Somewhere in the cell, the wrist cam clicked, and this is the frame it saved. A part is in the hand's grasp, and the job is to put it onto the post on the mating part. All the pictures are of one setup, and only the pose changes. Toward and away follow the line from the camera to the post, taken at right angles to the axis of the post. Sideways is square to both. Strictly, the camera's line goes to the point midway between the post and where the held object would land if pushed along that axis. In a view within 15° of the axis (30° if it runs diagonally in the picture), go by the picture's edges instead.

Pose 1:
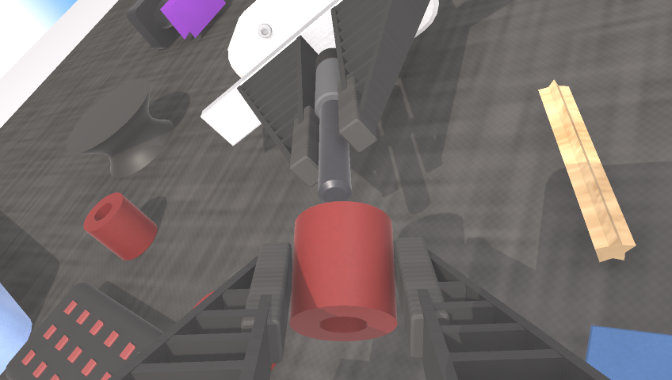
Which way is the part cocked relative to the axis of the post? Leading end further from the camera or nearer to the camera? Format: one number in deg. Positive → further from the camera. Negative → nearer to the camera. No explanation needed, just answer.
-22
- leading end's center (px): (343, 225)
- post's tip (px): (334, 196)

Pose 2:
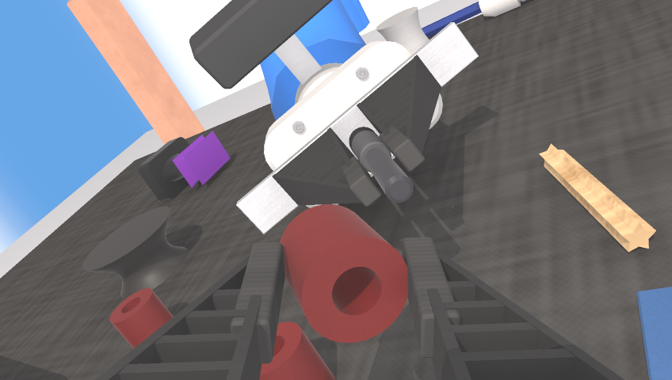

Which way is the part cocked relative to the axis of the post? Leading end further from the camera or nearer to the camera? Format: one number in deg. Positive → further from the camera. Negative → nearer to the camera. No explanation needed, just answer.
-5
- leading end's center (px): (324, 249)
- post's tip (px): (400, 189)

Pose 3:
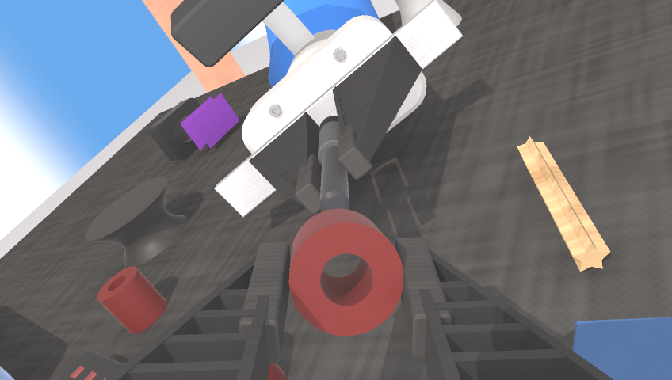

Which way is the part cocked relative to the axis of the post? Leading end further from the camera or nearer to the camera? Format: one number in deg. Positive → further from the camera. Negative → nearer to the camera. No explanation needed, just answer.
17
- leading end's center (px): (338, 255)
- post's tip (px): (334, 206)

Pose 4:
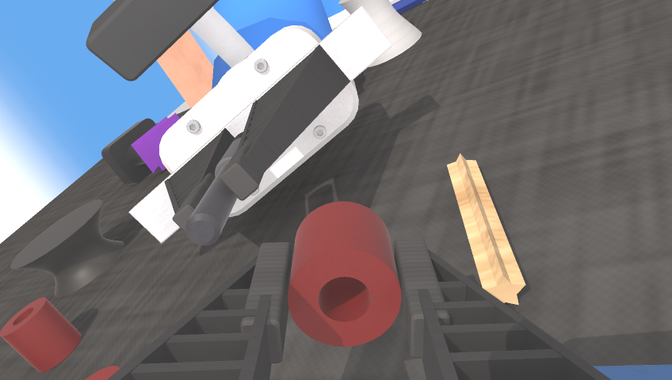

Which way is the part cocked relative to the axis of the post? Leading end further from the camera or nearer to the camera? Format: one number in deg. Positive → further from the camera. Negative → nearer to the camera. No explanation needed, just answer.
-3
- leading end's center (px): (342, 244)
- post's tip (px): (201, 231)

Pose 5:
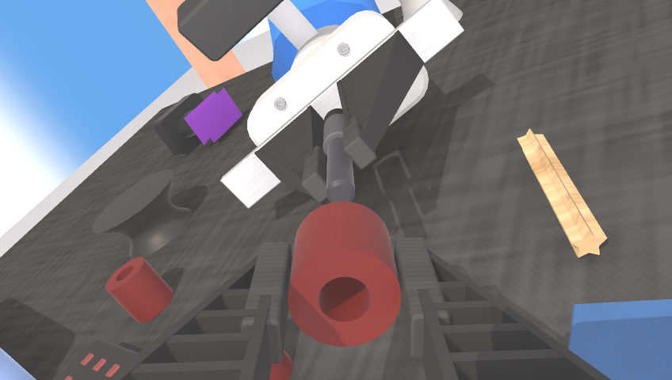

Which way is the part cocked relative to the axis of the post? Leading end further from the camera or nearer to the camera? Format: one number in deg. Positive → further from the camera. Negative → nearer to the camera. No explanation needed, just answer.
0
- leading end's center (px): (342, 244)
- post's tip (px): (340, 194)

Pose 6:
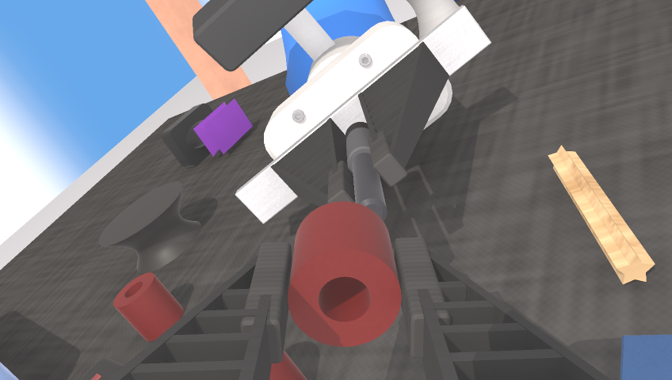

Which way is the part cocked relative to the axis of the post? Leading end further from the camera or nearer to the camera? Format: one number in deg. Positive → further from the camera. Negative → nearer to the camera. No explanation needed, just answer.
-1
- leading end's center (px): (342, 244)
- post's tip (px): (371, 214)
